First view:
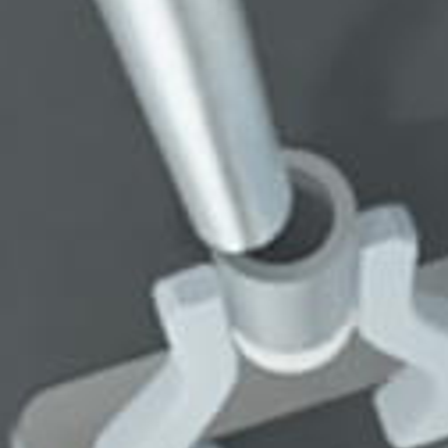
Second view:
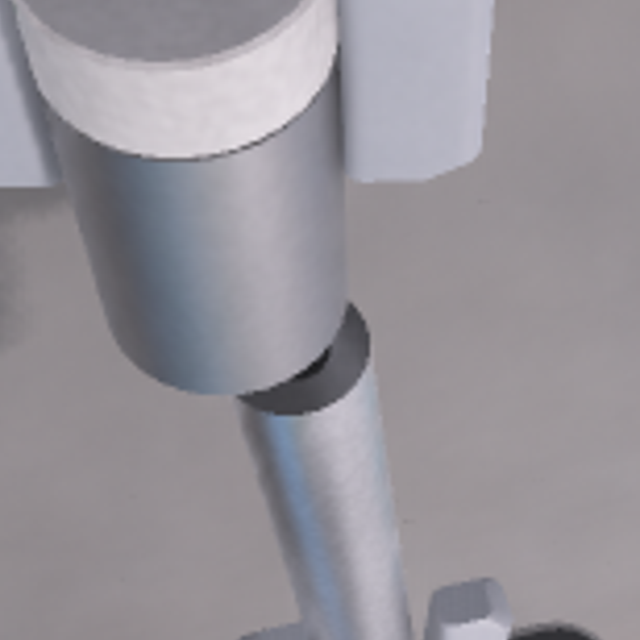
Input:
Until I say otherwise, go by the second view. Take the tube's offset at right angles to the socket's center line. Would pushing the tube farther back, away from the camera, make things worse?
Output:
No

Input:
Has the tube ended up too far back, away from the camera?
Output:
No

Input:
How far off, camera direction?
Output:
0.8 mm too close to the camera.

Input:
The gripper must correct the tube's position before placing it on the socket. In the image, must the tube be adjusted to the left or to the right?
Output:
To the left

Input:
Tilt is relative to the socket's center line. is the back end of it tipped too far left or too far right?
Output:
right

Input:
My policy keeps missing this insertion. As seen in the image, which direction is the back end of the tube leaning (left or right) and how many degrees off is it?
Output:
Right, 5 degrees

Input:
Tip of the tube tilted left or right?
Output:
Left
